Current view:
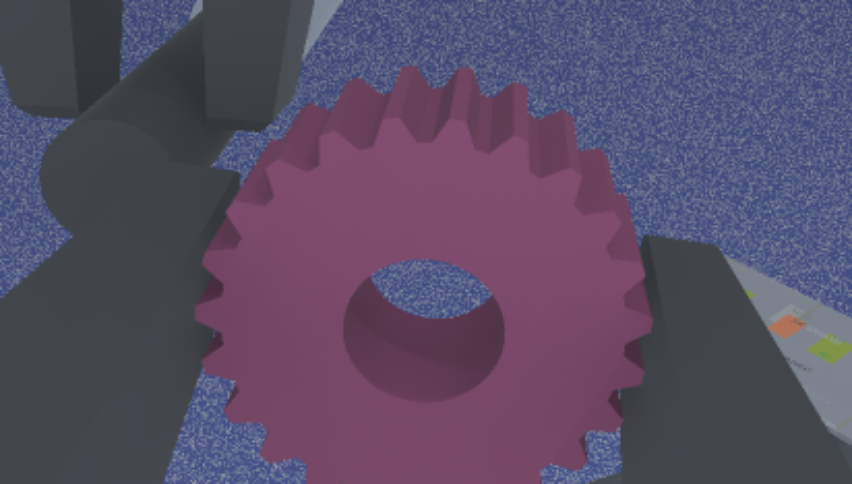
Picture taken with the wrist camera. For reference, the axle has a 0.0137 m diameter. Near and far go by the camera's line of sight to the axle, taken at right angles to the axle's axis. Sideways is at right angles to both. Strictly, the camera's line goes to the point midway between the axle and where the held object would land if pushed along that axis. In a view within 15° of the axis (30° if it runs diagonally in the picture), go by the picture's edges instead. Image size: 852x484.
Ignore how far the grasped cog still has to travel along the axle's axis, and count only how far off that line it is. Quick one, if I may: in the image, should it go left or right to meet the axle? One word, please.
left
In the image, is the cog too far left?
No
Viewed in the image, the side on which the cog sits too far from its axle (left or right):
Right
